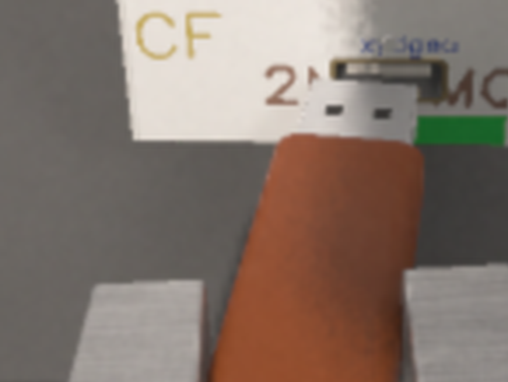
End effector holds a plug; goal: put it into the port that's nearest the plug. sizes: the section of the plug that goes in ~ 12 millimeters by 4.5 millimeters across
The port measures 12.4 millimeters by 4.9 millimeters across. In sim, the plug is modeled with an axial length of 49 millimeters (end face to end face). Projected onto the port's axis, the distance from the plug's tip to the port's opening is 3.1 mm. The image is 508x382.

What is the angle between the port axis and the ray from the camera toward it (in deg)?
37

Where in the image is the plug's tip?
(364, 96)

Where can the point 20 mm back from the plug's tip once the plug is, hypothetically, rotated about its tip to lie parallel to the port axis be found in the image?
(363, 222)

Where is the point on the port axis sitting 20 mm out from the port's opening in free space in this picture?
(390, 200)

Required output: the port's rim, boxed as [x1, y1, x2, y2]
[334, 62, 443, 98]

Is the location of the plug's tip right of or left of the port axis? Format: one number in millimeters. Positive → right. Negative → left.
-2.7

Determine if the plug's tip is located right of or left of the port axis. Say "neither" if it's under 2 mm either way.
Left

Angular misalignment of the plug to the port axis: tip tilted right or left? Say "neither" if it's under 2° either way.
Right

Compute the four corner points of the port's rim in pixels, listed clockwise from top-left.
(334, 62), (443, 63), (441, 98), (334, 96)

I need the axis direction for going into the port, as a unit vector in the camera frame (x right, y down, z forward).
[0.03, -0.49, 0.87]

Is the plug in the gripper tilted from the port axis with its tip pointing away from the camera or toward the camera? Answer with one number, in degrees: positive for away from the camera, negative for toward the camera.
1

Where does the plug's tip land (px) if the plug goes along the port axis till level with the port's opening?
(365, 80)

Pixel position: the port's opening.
(388, 80)

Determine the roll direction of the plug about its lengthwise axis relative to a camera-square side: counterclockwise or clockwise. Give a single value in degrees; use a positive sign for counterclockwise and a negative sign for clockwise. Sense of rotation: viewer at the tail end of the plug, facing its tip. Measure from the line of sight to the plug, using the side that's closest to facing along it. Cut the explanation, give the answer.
10

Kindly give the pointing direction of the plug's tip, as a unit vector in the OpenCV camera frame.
[0.15, -0.47, 0.87]
